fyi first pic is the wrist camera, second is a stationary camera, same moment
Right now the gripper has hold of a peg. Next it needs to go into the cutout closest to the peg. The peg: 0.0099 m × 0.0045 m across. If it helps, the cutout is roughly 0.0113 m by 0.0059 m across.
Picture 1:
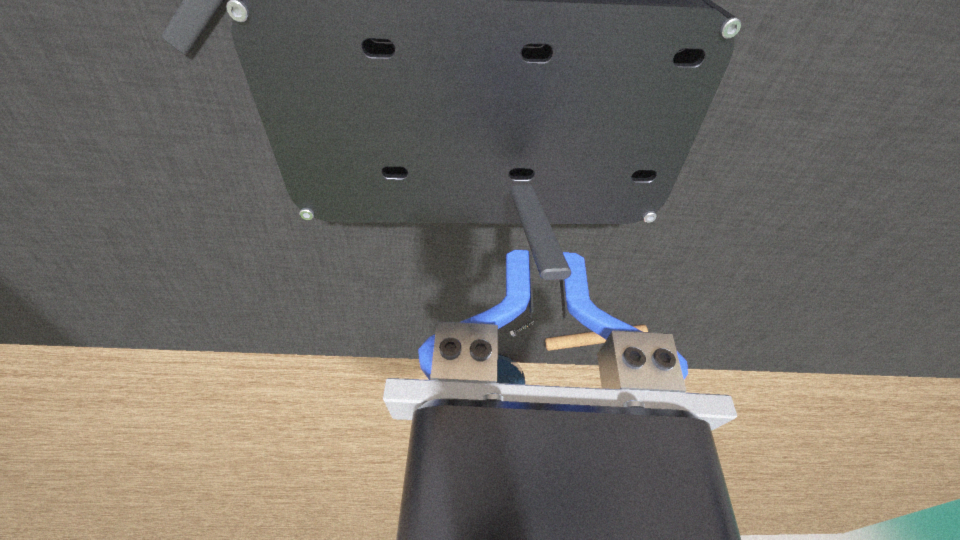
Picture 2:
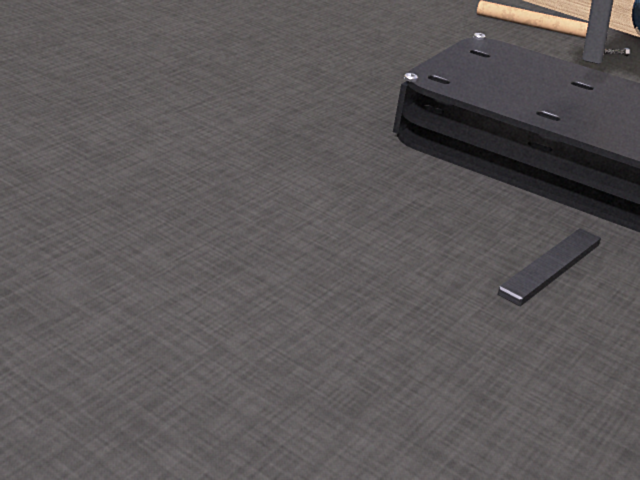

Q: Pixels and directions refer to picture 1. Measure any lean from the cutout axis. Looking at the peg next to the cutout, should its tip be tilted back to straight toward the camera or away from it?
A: Its tip should be tilted back toward the camera.
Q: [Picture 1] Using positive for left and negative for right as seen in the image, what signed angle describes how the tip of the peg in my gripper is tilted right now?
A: 6.1°
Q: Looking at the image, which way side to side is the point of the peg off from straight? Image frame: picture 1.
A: Left
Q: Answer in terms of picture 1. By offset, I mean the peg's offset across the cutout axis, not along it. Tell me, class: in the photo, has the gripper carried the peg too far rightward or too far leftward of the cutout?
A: It has carried it too far leftward.
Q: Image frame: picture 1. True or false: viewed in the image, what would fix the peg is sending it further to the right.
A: True
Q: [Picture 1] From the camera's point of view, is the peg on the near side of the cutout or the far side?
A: The near side.
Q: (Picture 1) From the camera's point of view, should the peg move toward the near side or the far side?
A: Toward the far side.
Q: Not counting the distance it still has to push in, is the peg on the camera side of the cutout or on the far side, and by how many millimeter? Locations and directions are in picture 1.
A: On the camera side, 2.1 mm.
